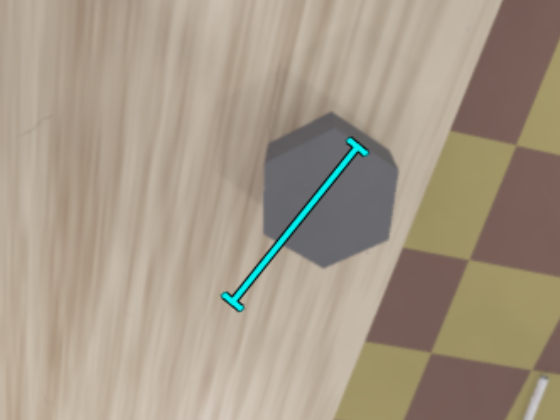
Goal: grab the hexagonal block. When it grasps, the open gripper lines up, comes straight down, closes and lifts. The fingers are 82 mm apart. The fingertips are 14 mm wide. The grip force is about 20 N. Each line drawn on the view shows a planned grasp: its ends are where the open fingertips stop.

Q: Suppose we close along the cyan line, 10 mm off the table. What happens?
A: A finger hits the hexagonal block on the way in.
